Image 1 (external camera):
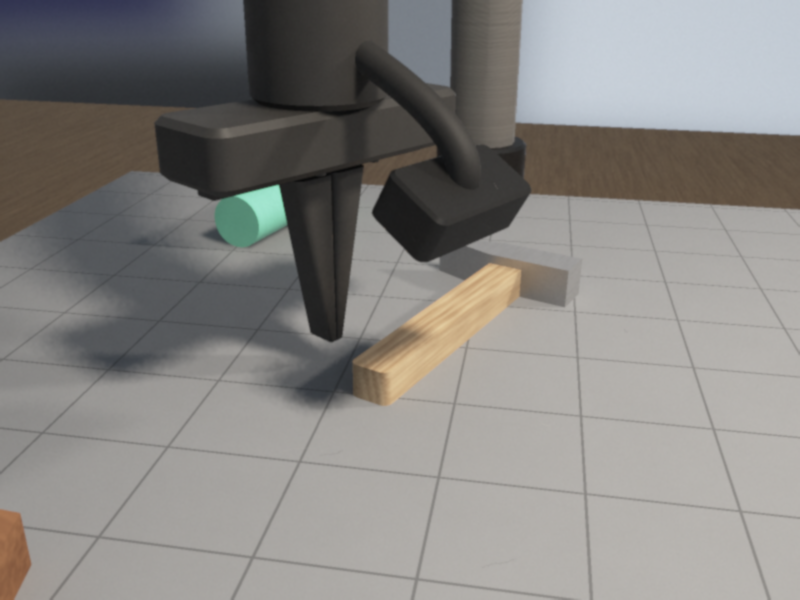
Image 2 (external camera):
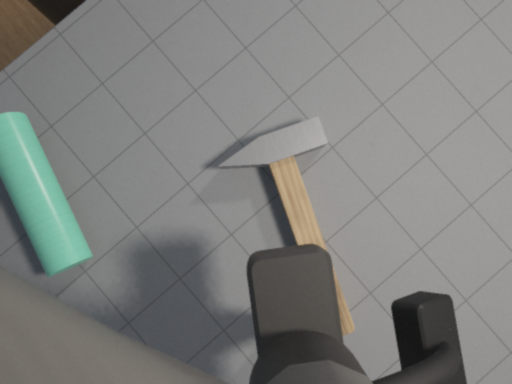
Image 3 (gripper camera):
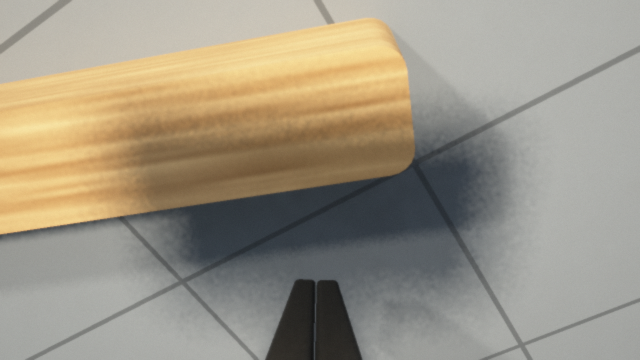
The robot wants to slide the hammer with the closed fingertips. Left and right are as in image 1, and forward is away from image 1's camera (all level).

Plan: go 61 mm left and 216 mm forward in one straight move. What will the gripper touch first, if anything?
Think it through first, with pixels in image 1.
Path of the gripper's tip: [326, 337] to [269, 209]
Height above the table: 14 mm to 14 mm
After 177 mm, a finger hits the rod at [266, 222].
Answer: The rod
